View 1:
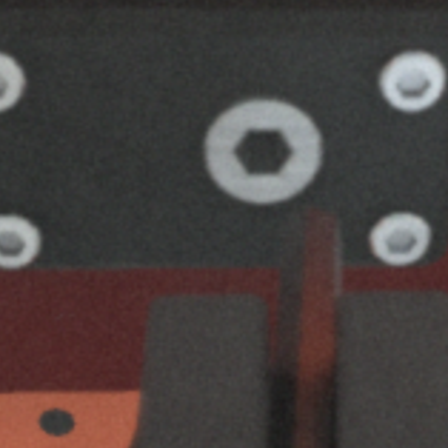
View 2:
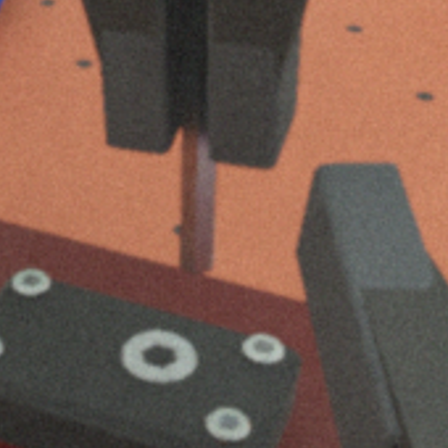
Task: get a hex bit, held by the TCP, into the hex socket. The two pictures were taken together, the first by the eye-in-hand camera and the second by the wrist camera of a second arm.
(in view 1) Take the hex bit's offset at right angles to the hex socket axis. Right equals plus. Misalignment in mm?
3.8 mm
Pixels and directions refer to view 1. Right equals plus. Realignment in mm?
-3.8 mm
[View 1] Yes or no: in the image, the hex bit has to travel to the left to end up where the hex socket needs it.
Yes
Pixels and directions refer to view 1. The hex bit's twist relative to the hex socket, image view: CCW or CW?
CW
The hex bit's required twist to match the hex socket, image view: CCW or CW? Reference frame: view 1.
CCW
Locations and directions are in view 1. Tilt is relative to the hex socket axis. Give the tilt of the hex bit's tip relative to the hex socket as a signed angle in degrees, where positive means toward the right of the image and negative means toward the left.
+4°
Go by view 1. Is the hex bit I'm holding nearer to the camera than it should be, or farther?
It's nearer than it should be.
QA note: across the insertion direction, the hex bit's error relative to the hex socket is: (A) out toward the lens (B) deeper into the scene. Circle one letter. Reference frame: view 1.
A
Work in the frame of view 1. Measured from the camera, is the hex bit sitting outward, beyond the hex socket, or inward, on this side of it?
Inward
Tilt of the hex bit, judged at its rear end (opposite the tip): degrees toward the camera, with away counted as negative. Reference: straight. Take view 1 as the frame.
3°
